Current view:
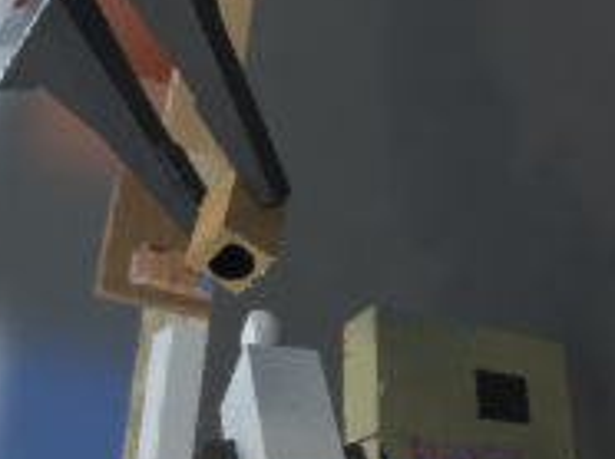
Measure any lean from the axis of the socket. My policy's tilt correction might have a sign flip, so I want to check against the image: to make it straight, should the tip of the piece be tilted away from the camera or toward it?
The tip should be tilted toward the camera.
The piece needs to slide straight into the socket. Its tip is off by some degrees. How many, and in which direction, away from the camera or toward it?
2.8 degrees, away from the camera.
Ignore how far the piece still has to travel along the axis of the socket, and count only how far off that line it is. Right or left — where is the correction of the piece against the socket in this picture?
Left
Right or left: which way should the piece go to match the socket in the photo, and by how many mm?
Left, 7.5 mm
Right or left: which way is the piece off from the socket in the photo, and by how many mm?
Right, 7.5 mm
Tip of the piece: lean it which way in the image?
Right
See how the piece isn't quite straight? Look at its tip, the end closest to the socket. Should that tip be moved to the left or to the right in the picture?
Right
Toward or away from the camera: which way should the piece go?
Toward the camera
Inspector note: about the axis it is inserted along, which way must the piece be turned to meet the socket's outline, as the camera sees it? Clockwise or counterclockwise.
clockwise
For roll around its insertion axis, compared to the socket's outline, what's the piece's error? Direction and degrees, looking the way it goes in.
Counterclockwise 20.7°
